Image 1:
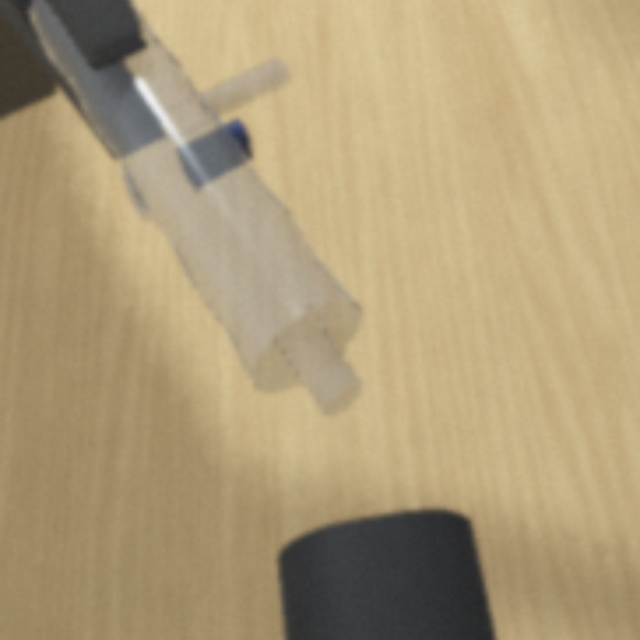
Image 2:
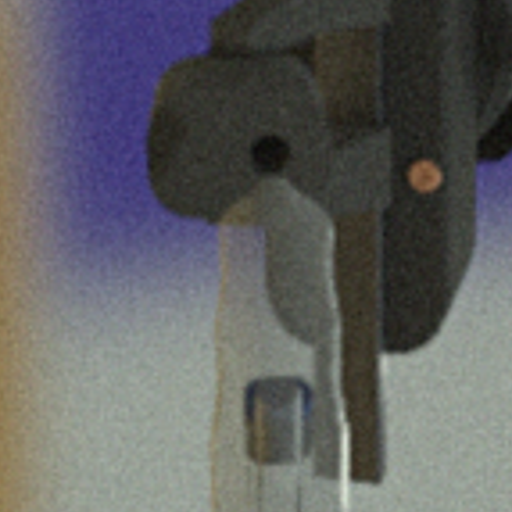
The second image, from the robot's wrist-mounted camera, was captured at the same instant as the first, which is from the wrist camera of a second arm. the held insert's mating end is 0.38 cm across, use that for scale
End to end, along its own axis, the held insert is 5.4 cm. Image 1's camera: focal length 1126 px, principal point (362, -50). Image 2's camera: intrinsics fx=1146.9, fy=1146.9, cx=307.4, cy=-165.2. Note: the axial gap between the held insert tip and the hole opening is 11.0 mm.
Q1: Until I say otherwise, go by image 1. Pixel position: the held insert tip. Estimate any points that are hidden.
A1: (343, 399)
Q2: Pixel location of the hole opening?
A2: (369, 548)
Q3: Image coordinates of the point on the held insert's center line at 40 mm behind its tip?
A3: (127, 80)
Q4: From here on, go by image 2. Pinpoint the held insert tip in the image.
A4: (275, 191)
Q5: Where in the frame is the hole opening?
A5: (269, 154)
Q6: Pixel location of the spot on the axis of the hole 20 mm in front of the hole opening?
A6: (280, 223)
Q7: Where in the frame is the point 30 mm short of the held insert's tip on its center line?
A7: (279, 487)
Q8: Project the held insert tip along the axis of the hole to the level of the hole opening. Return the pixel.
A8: (269, 156)
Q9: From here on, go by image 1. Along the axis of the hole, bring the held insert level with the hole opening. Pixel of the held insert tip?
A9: (366, 548)
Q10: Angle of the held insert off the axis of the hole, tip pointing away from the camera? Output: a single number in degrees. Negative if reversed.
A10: -1
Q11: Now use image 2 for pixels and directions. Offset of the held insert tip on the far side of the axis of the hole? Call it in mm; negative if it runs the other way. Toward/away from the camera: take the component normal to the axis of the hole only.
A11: 0
